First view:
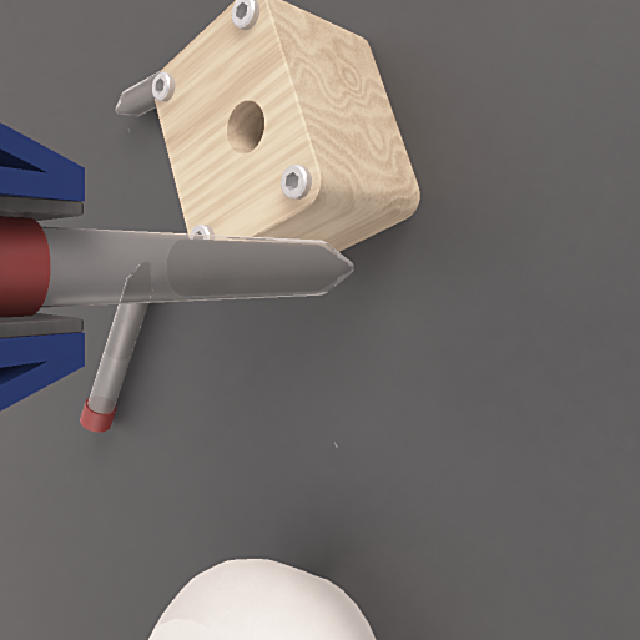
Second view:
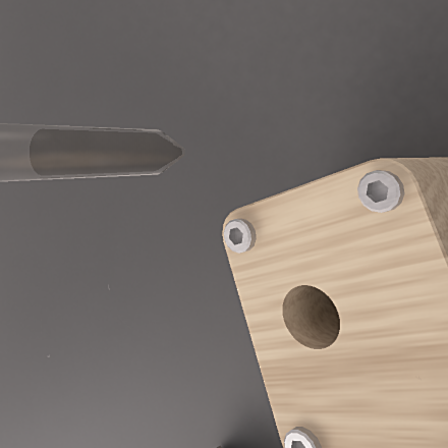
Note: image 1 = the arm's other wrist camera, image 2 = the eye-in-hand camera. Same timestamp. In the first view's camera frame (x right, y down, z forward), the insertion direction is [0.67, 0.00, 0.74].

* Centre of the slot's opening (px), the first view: (245, 127)
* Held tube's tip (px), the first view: (348, 267)
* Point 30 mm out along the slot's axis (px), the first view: (129, 100)
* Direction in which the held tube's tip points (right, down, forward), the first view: [0.70, 0.00, 0.71]
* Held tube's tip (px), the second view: (181, 152)
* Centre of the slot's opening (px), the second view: (310, 316)
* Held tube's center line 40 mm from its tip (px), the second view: (29, 152)
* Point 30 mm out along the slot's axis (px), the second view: (203, 358)
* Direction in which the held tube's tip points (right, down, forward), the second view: [0.73, 0.00, 0.69]
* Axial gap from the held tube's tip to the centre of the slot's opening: 2.9 mm
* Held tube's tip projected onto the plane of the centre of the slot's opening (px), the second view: (189, 152)
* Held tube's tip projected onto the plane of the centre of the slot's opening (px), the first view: (357, 267)
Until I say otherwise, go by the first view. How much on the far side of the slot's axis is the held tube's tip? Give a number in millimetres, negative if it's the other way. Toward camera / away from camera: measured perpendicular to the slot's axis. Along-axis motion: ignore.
-34.5
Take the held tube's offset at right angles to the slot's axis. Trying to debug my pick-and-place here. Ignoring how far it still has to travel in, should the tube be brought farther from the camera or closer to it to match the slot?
Farther
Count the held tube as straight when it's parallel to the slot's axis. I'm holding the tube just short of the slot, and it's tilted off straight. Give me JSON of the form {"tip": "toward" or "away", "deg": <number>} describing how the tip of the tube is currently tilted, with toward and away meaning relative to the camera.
{"tip": "toward", "deg": 2.6}
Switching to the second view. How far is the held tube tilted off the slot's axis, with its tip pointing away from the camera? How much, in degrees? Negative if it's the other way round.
2.5
